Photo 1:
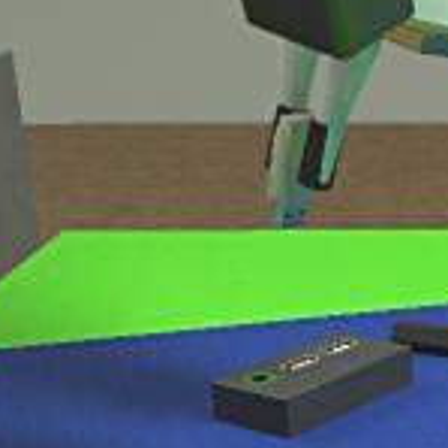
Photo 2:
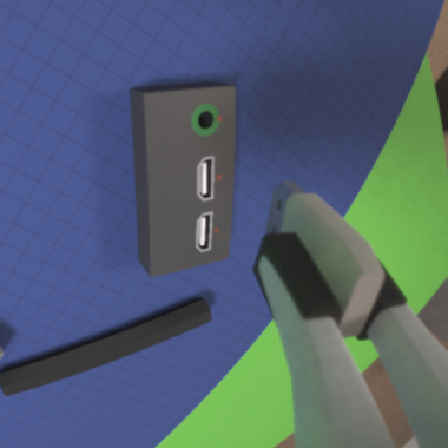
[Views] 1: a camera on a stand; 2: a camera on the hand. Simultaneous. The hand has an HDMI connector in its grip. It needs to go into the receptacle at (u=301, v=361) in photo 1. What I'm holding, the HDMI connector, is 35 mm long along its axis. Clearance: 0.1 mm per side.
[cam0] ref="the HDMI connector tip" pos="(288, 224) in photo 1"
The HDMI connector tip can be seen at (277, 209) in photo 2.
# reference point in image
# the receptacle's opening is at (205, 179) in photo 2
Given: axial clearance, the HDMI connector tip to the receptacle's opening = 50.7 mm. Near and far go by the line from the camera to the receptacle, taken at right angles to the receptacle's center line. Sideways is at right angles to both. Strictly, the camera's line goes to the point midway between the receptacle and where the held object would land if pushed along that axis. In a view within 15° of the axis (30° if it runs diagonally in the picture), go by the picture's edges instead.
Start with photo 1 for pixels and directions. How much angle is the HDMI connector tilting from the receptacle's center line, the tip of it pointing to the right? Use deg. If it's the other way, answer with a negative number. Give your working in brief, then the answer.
Tip at (288, 224)
30 mm back along its center line: (300, 132)
If it were straight, that would be at (281, 127)
The difference has a component of 18.2 px to the right
At about 3.24 px/mm, that's 18.2 / 3.24 = 5.6 mm
Its rear end leans asin(5.6 / 30) = 11° that way, so its tip points to the left
So: -11
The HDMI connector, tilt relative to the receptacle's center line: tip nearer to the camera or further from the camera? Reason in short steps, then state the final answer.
If it were straight, the HDMI connector would be seen about 77° from end-on
It's seen about 70° from end-on
Its rear end leans 77 - 70 = 7° nearer to the camera, so its tip points further from the camera
So: Further
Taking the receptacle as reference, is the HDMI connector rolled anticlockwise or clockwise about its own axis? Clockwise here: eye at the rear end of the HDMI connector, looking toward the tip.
Clockwise
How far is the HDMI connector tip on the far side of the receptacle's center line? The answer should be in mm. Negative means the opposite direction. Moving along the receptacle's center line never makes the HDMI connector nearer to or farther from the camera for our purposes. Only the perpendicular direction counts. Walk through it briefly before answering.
Photo 1: tip at (288, 224), receptacle at (301, 361)
Photo 2: tip at (277, 209), receptacle at (205, 179)
Let g be the gap along the axis, d the offset away from photo 1's camera, and s the offset to the right in photo 1
s ≈ -0.9 mm
In photo 1 it looks 43.7 mm out along the axis: 0.95 g + 0.31 d = 43.7
In photo 2 it looks 17.5 mm out along the axis: 0.58 g + 0.8 d - 0.15 s = 17.5
Solving: g = 51.0 mm, d = -15.3 mm
So: -15.3
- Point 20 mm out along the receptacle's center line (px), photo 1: (297, 305)
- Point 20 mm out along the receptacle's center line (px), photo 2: (236, 200)
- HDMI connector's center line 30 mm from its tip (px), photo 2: (345, 289)
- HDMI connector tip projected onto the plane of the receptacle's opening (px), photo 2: (181, 150)
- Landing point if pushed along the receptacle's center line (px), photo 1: (299, 375)
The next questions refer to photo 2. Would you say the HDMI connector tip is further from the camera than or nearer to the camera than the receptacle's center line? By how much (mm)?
Nearer, 14.2 mm
